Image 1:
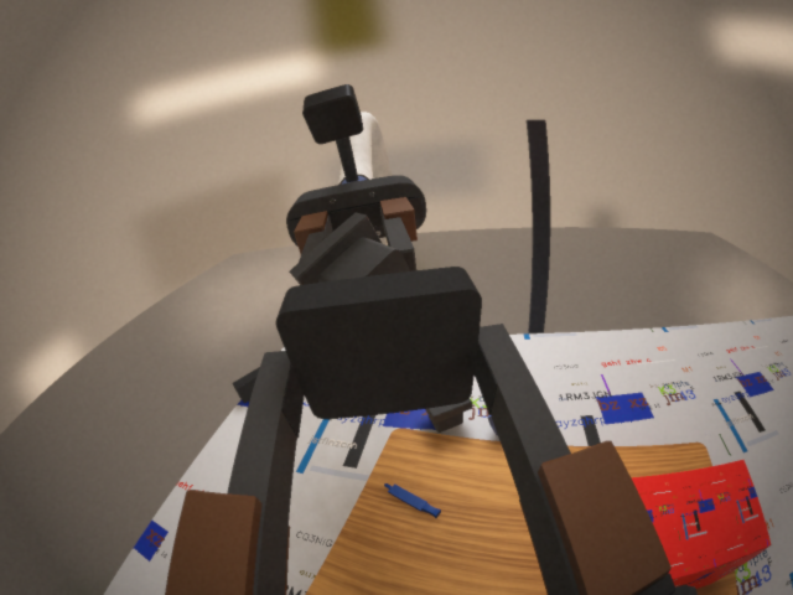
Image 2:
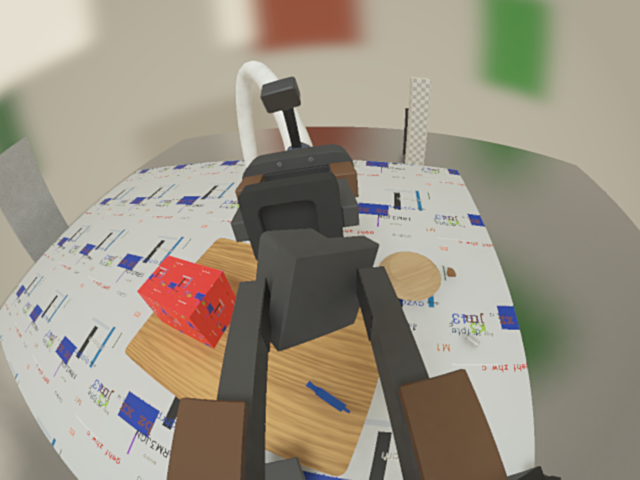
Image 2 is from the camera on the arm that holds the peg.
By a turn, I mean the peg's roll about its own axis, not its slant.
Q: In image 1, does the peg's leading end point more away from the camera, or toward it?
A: toward

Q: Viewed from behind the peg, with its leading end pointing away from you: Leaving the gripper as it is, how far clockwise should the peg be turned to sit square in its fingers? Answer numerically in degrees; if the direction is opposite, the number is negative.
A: -20
